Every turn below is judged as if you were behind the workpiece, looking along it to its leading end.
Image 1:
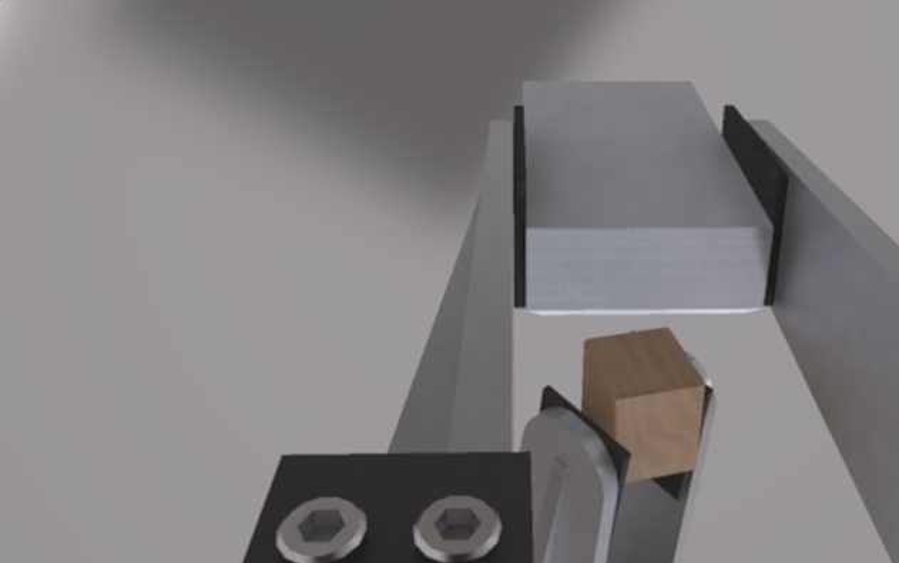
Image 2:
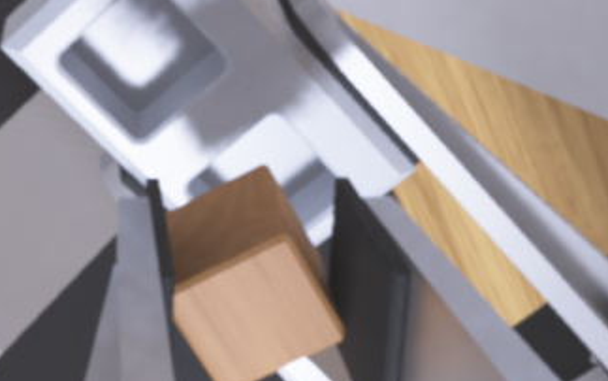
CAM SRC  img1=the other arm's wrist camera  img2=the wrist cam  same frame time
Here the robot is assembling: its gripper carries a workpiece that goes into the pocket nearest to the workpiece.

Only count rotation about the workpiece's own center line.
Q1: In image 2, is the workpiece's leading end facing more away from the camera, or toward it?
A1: away
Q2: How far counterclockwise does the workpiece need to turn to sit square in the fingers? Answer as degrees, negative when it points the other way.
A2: -30.1
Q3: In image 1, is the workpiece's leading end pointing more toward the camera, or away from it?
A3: toward
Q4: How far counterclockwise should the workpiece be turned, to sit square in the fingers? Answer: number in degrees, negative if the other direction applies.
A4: -30.1
